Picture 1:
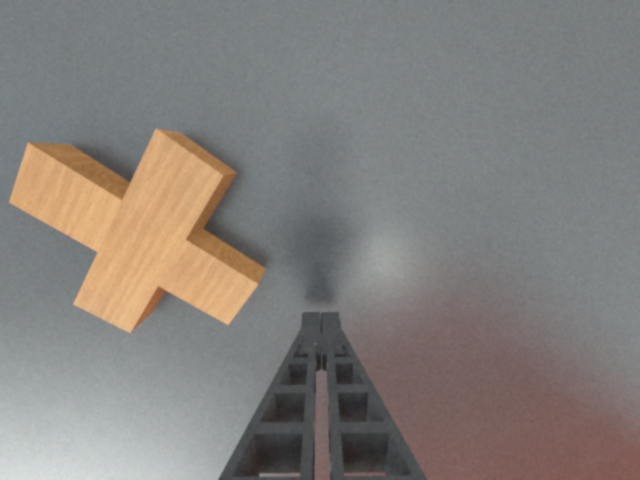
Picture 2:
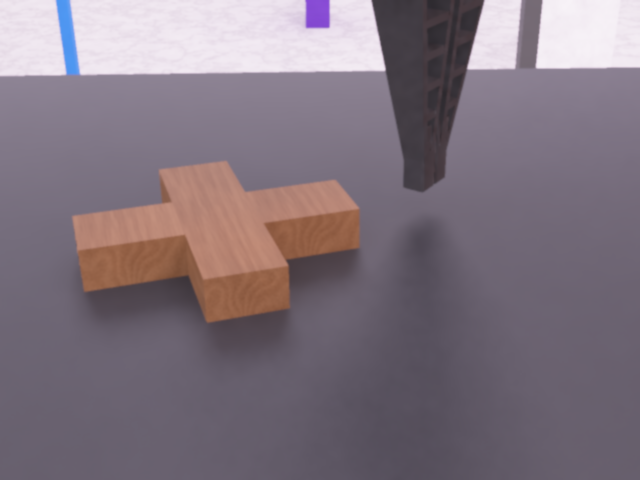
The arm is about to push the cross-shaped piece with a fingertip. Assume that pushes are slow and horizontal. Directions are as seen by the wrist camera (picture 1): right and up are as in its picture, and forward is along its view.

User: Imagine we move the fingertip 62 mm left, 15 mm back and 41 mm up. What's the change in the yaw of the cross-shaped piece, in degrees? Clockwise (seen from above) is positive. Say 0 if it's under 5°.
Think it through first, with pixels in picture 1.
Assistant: The push goes from (320, 319) to (190, 242).
In picture 1, it goes mostly left.
The center of mass is at (153, 239).
The push's line passes above the center of mass.
Pushing left, above the center of mass, turns it counterclockwise.
Answer: -10

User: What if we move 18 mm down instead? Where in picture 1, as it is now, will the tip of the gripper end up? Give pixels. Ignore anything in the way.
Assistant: (320, 353)

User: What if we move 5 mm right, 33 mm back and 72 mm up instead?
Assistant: (334, 166)

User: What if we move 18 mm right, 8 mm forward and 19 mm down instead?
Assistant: (352, 347)

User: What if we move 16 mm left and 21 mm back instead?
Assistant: (284, 334)
